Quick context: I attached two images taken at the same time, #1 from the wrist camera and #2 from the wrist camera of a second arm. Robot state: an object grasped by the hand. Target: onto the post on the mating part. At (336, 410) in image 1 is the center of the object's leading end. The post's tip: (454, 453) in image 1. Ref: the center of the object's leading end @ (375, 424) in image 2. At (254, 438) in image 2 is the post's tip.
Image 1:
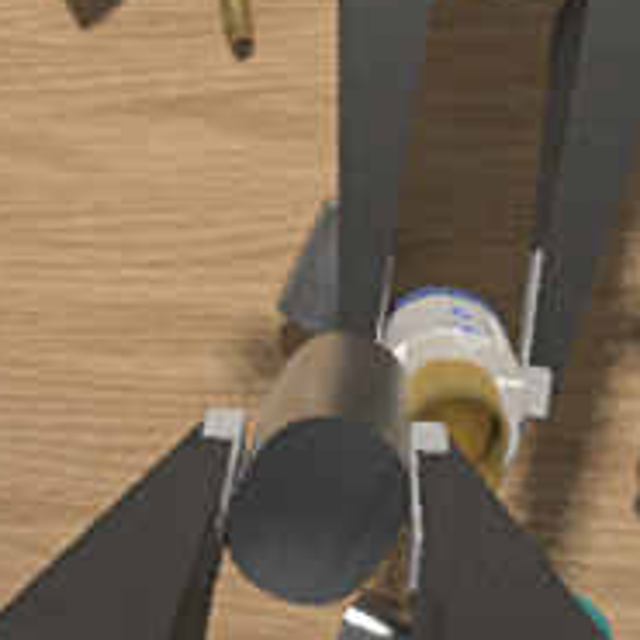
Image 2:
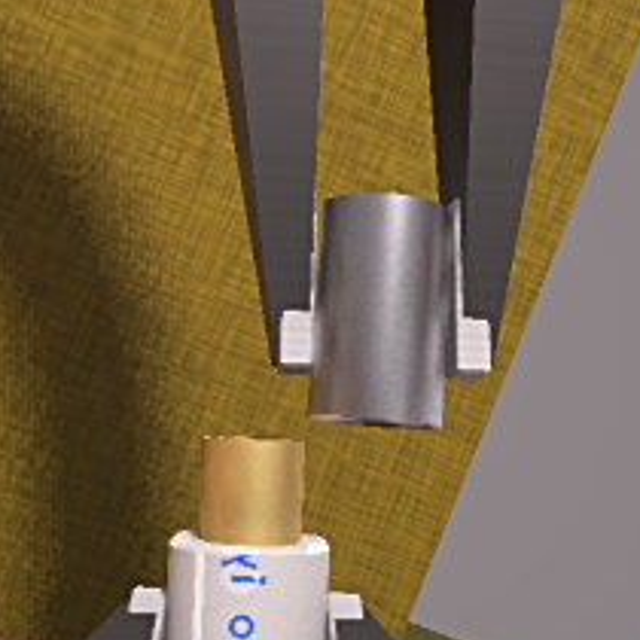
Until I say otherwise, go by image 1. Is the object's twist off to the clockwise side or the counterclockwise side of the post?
clockwise
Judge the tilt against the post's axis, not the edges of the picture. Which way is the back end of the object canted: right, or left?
It's canted left.
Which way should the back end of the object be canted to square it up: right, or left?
It should be canted right.
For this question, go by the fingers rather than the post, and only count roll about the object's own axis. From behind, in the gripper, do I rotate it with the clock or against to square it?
against
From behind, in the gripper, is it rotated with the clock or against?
with
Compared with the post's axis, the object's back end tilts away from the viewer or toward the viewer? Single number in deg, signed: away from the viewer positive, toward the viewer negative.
2
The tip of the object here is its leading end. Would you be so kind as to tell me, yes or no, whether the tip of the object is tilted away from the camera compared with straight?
No
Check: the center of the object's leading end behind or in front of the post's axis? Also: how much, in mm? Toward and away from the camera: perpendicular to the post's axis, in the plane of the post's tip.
8 mm in front
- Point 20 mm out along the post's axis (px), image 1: (465, 515)
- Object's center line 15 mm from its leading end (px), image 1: (327, 456)
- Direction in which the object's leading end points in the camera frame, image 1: [0.01, -0.16, 0.99]
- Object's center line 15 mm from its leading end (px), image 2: (382, 317)
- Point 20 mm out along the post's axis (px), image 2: (260, 298)
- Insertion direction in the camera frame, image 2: [-0.04, 1.00, -0.06]
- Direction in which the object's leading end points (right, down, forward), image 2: [-0.07, 0.99, -0.10]
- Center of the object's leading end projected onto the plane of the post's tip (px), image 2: (374, 443)
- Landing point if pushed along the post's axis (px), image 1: (337, 404)
